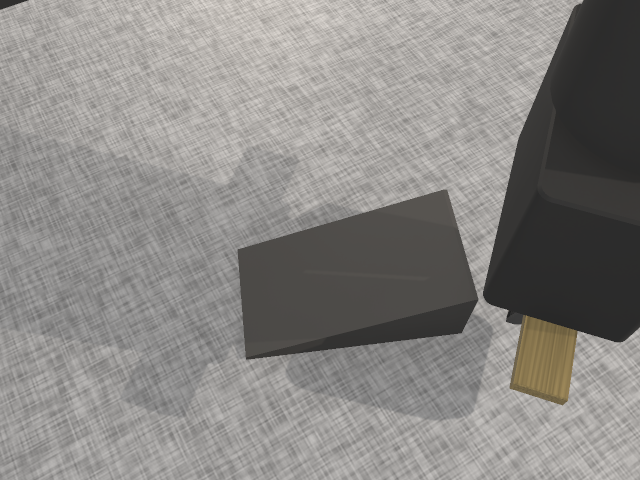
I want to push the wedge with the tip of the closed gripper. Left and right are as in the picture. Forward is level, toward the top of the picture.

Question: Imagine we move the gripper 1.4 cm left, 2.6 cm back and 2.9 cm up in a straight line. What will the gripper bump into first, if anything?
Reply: Nothing
